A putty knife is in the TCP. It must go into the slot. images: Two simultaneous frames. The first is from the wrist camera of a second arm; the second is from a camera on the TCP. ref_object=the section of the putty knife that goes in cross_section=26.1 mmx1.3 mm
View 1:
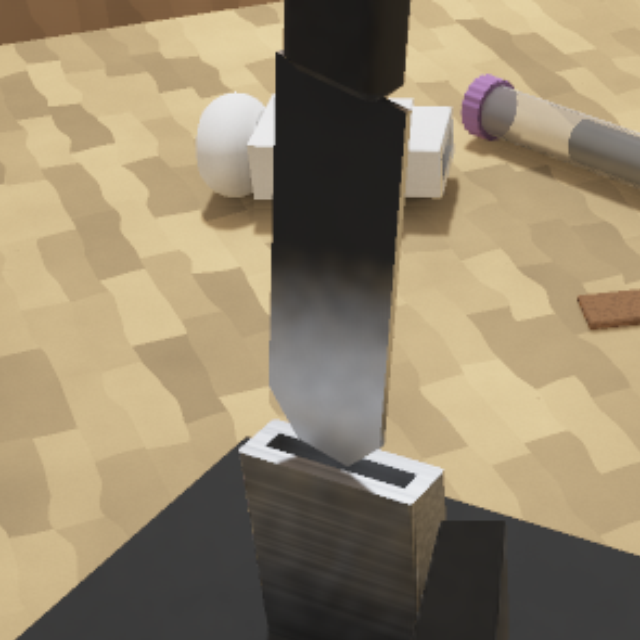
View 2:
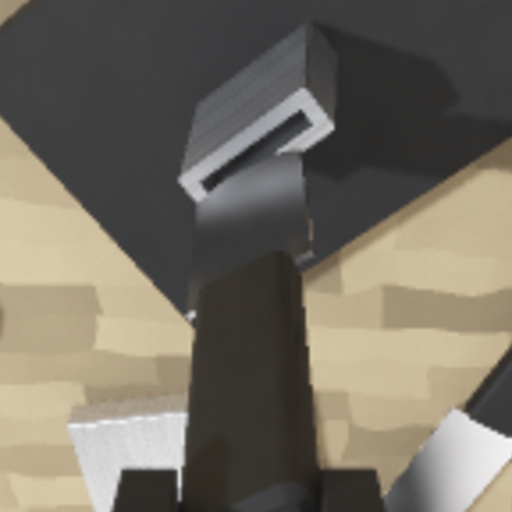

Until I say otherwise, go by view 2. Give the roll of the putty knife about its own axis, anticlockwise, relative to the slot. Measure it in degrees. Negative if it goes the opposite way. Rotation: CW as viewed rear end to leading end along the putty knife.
-9.4

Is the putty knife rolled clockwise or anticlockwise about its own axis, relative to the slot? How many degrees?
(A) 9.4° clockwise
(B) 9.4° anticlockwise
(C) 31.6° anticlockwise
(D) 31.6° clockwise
A

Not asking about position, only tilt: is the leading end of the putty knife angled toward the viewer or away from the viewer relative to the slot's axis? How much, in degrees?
Away, 7.5°

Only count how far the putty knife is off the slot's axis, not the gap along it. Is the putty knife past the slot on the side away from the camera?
Yes

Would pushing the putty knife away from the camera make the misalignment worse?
Yes

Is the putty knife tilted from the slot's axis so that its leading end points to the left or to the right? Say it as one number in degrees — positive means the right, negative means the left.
-2.9

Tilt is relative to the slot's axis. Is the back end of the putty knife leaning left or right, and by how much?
Right, 2.9°
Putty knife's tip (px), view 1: (323, 451)
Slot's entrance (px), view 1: (340, 460)
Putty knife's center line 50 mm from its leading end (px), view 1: (336, 198)
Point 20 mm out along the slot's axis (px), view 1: (329, 365)
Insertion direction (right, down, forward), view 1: [-0.01, 0.76, 0.64]
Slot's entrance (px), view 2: (255, 154)
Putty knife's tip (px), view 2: (249, 168)
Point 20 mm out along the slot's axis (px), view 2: (249, 192)
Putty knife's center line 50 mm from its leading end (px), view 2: (249, 247)
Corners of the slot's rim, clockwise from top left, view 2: (198, 182), (300, 108), (313, 125), (211, 197)
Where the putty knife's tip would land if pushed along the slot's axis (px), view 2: (249, 164)
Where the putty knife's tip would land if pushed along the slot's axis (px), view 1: (324, 460)

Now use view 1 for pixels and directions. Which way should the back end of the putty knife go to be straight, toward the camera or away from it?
Away from the camera, by 2.0°.

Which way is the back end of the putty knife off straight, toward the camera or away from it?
Toward the camera, by 2.0°.
